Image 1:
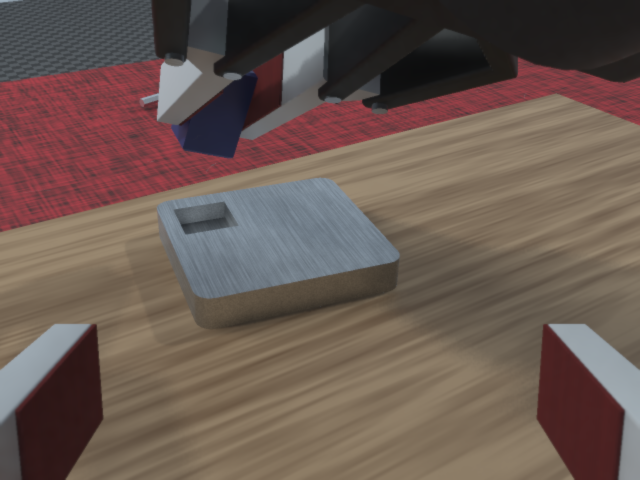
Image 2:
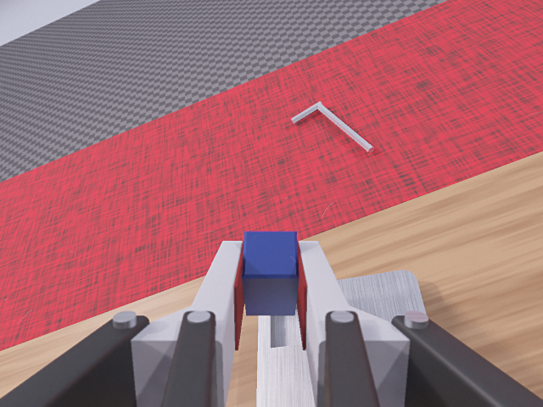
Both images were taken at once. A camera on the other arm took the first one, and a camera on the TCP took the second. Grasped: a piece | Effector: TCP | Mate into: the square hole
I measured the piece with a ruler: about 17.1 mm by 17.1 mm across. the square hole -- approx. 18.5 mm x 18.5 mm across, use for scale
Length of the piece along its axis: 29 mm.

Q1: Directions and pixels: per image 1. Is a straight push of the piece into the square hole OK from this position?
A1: No. Tilt the piece's top 18° left and 4° toward the camera, pivoting on its leading end. Then slide it straight in.
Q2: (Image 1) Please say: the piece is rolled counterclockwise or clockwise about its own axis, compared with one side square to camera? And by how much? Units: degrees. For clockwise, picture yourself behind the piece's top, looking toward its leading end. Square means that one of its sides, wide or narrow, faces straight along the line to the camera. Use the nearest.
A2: counterclockwise, 20°
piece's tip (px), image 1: (201, 145)
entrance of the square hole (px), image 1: (205, 217)
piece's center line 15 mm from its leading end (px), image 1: (213, 102)
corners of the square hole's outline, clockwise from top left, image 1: (173, 209), (224, 201), (238, 225), (185, 234)
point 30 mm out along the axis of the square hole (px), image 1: (200, 136)
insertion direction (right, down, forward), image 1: [-0.03, 0.86, 0.51]
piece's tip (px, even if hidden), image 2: (270, 294)
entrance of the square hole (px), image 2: (291, 323)
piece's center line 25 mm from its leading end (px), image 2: (270, 258)
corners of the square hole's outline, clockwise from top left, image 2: (270, 305), (311, 299), (314, 342), (270, 348)
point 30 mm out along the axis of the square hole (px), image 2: (267, 291)
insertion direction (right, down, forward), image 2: [0.32, 0.62, 0.72]
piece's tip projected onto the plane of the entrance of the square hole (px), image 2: (291, 322)
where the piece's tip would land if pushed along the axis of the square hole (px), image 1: (205, 217)
